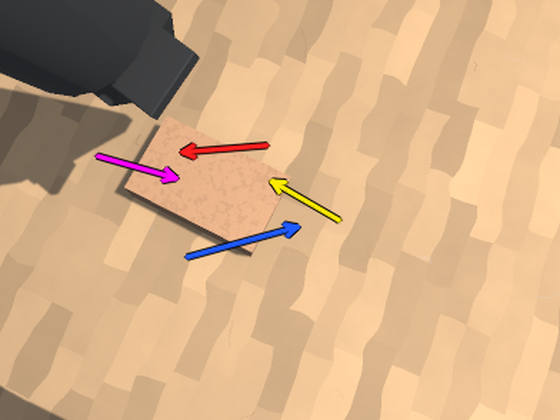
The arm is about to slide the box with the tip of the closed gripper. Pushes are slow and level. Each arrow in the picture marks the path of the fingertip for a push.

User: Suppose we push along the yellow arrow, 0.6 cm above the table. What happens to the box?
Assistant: It slides, and turns counterclockwise by about 5° (seen from above).
